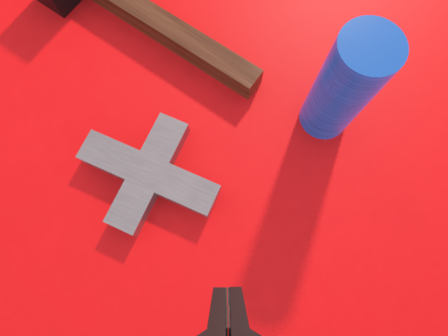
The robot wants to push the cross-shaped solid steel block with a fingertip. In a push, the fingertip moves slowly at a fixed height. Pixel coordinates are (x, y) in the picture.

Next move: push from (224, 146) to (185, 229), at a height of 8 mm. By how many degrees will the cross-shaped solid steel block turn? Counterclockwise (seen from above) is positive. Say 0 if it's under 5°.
-42
